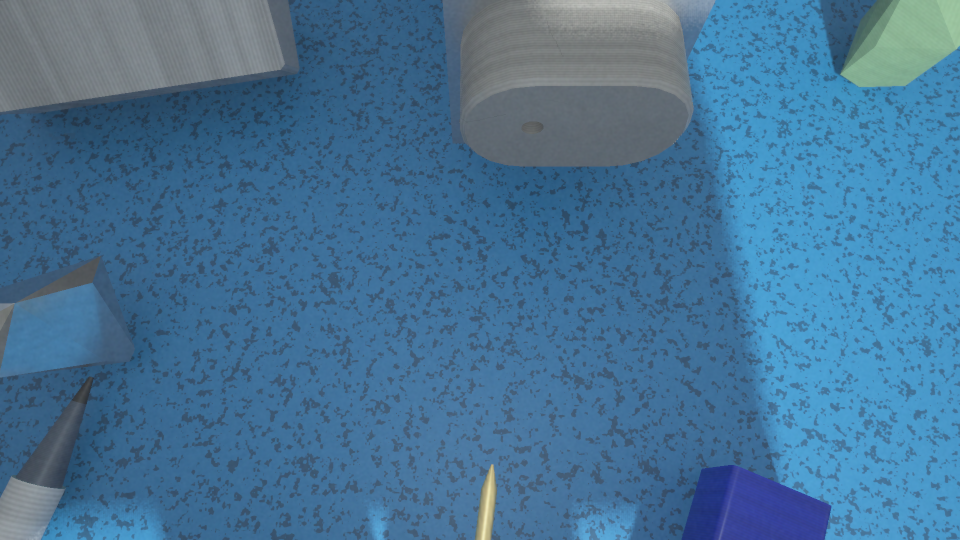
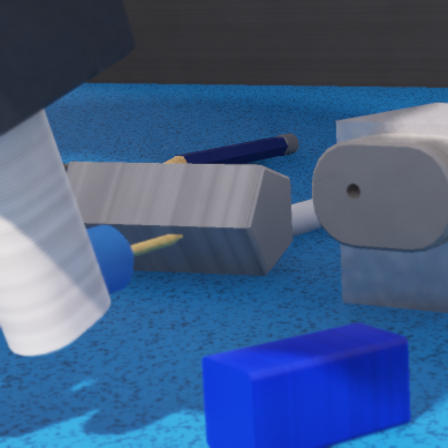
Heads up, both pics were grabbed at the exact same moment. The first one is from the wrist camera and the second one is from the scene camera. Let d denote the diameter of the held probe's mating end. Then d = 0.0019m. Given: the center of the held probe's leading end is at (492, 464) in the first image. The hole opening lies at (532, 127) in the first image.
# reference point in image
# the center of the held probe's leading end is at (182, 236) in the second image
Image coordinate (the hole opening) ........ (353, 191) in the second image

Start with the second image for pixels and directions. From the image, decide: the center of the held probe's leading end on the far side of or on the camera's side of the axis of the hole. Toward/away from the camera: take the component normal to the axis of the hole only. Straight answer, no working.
far side
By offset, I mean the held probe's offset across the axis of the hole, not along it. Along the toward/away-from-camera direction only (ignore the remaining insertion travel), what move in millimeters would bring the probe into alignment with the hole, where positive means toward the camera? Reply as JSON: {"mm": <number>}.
{"mm": 6.1}
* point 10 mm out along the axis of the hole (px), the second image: (325, 199)
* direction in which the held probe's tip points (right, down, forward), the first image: [0.13, -0.95, 0.29]
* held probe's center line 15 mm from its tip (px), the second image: (112, 257)
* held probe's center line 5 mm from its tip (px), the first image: (486, 509)
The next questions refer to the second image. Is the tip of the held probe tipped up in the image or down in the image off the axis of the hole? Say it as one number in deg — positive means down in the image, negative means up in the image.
-1
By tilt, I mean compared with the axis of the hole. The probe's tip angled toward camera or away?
toward
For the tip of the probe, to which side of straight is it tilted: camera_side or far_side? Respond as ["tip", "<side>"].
["tip", "camera_side"]
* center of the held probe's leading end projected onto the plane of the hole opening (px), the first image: (489, 132)
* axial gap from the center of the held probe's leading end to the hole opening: 45.0 mm
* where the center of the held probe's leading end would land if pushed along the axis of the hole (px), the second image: (327, 195)
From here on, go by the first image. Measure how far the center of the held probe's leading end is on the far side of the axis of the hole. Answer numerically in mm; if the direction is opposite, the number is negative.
0.8
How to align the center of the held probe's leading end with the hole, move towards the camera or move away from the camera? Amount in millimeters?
towards, 0.8 mm
